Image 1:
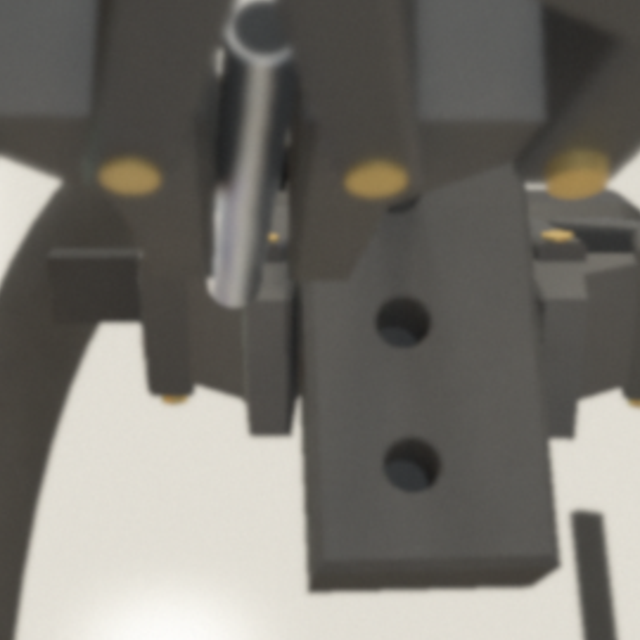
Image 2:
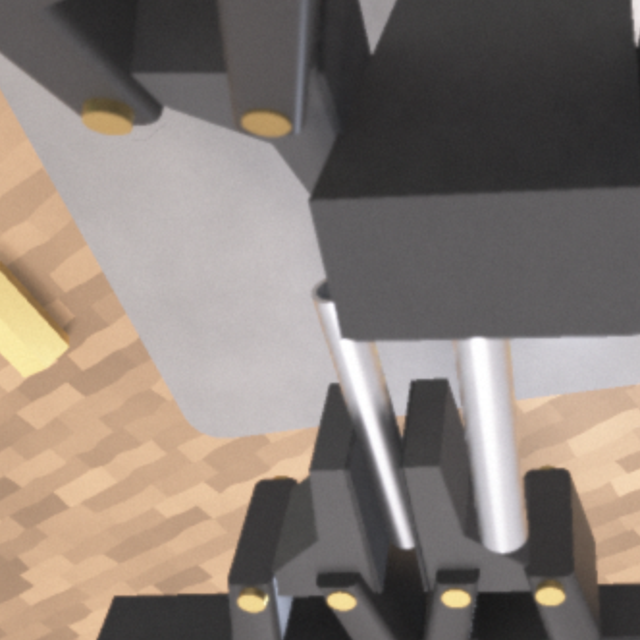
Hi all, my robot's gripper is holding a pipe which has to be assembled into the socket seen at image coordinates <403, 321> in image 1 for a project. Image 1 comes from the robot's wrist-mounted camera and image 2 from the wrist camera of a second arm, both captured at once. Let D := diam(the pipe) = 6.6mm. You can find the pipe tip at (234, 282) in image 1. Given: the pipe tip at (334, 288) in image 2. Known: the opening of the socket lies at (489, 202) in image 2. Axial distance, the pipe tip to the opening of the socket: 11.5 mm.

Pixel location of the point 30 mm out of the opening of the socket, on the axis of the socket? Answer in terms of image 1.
(441, 213)
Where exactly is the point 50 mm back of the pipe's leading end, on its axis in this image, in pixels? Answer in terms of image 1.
(263, 34)
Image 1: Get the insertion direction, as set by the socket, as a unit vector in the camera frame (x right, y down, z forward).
[0.02, 0.24, 0.97]
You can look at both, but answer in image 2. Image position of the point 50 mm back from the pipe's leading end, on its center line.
(407, 530)
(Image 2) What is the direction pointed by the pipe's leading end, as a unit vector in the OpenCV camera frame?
[-0.15, -0.74, -0.65]
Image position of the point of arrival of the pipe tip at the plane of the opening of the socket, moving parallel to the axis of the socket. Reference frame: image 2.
(317, 213)
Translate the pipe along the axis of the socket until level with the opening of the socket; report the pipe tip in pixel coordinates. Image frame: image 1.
(235, 318)
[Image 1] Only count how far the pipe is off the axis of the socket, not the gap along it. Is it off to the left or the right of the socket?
left
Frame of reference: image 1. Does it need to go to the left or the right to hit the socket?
right
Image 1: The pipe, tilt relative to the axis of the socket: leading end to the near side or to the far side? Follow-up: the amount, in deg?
far side, 0.5°
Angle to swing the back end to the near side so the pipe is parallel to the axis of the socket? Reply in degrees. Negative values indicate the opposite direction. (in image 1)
-0.5
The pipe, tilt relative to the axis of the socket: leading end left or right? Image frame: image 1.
left
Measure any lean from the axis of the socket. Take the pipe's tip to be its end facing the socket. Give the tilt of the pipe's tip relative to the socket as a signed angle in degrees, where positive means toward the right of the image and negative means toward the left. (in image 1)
-3.1°
